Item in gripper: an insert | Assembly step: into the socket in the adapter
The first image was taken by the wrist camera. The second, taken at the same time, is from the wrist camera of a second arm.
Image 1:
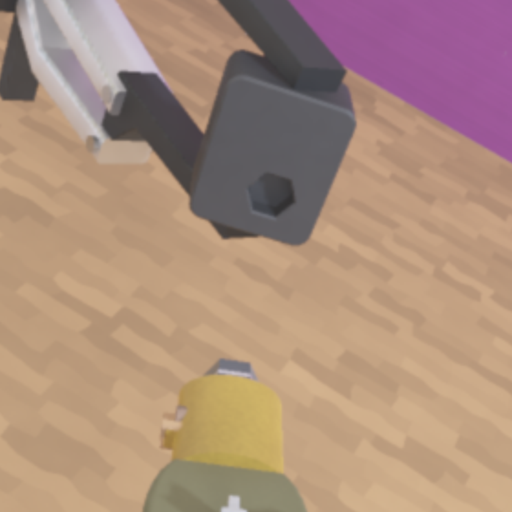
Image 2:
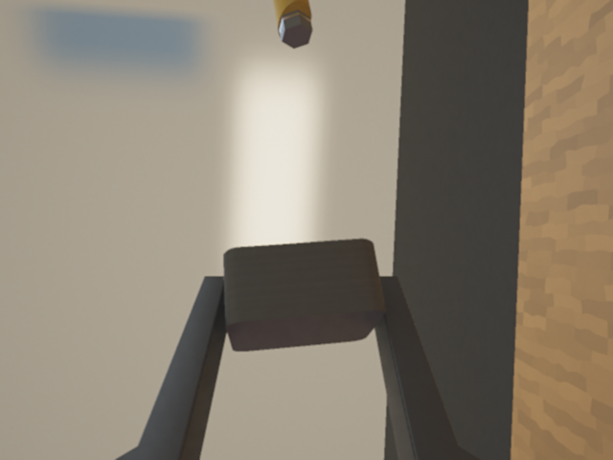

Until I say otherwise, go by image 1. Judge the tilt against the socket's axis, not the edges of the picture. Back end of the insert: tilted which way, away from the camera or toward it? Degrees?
Toward the camera, 2.4°
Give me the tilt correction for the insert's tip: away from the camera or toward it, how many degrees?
Toward the camera, 2.4°
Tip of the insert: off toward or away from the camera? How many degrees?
Away, 2.4°
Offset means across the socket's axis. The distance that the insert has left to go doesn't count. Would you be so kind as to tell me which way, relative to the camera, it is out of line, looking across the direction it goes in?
Toward the camera
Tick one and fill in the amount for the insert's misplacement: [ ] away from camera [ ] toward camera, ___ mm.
Toward camera, 1.9 mm
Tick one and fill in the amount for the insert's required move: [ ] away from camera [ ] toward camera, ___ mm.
Away from camera, 1.9 mm
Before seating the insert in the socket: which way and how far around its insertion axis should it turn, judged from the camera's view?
clockwise 8.9°
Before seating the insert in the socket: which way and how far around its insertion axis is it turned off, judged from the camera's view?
counterclockwise 8.9°
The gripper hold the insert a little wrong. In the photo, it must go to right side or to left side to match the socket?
Right side
